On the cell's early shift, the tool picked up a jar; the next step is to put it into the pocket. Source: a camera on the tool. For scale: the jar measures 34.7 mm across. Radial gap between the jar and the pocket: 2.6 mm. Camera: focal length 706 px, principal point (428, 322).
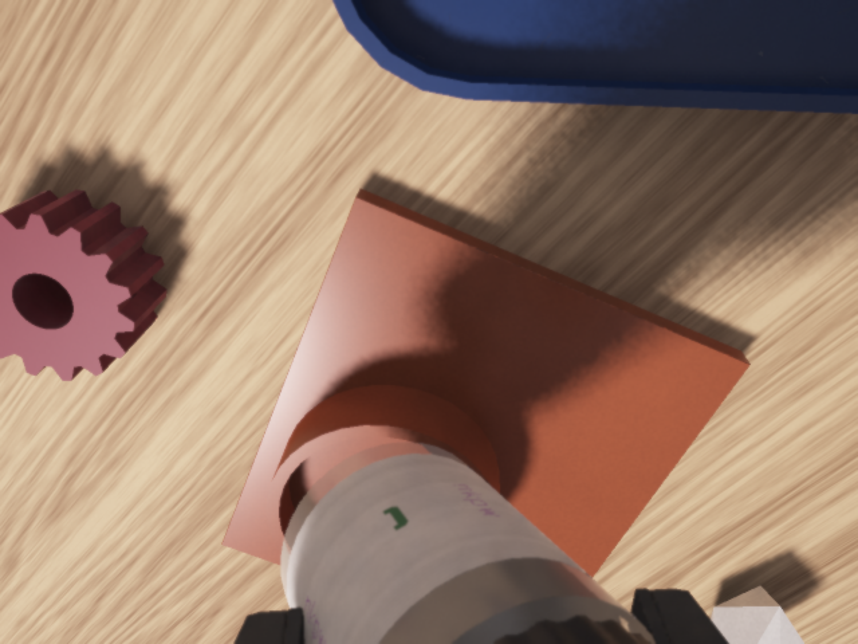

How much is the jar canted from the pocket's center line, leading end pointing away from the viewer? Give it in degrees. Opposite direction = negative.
19

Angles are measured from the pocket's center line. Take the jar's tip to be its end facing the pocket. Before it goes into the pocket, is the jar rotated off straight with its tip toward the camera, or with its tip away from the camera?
It's rotated with its tip away from the camera.

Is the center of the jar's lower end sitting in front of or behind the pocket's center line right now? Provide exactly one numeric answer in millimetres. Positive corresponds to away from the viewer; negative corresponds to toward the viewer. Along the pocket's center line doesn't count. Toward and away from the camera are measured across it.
-12.6

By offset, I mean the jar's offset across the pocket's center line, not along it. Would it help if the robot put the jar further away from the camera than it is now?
Yes

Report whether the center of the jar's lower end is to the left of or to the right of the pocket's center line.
right

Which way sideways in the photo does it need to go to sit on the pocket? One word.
left

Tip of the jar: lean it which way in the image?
Right
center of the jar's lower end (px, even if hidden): (387, 541)
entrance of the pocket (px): (382, 523)
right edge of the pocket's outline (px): (486, 540)
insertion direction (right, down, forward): [0.06, -0.44, 0.89]
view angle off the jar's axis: 34 degrees
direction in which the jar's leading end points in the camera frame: [-0.37, -0.19, 0.91]

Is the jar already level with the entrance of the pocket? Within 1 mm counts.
no
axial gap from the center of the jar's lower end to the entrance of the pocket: 17.3 mm
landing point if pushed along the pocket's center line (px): (398, 472)
